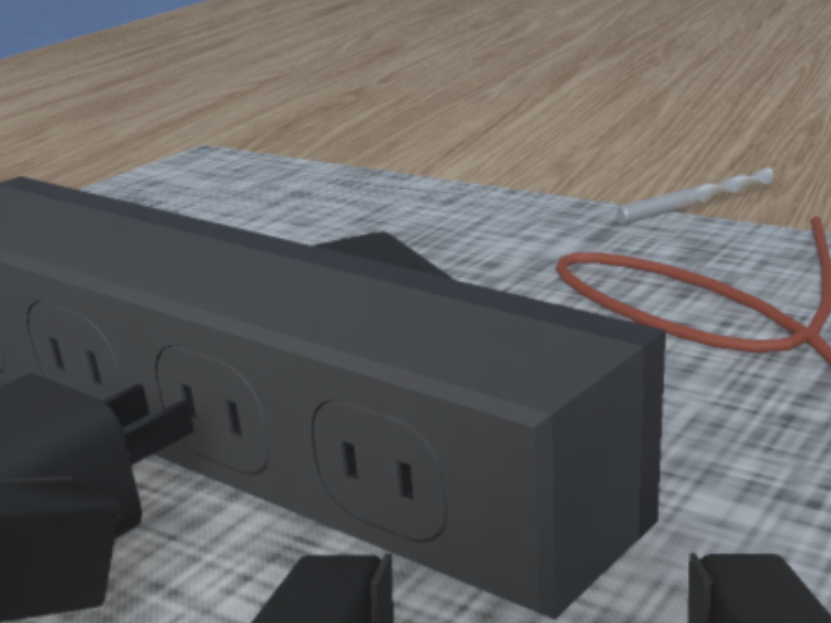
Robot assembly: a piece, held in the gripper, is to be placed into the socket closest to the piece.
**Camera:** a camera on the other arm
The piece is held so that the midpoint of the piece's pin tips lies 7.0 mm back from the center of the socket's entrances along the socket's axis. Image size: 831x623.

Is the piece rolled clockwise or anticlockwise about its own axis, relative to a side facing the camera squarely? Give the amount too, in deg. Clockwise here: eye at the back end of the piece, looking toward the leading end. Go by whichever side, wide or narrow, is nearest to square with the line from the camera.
clockwise, 31°
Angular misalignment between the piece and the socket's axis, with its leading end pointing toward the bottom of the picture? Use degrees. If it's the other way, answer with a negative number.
0
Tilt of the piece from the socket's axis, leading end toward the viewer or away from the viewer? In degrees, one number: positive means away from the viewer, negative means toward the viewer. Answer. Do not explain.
0
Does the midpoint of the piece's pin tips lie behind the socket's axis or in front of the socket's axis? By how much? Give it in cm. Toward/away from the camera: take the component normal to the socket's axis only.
behind, 0.13 cm
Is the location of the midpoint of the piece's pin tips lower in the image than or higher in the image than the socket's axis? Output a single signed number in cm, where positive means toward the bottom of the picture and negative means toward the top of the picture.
-0.45
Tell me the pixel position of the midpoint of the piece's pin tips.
[167, 406]
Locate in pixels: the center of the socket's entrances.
[211, 411]
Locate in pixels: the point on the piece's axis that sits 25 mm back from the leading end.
[53, 464]
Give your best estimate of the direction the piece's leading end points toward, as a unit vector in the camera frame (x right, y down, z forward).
[0.58, -0.45, 0.68]
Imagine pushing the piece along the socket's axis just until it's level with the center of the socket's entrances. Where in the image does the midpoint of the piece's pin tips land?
[195, 392]
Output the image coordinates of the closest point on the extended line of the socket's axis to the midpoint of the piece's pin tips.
[182, 426]
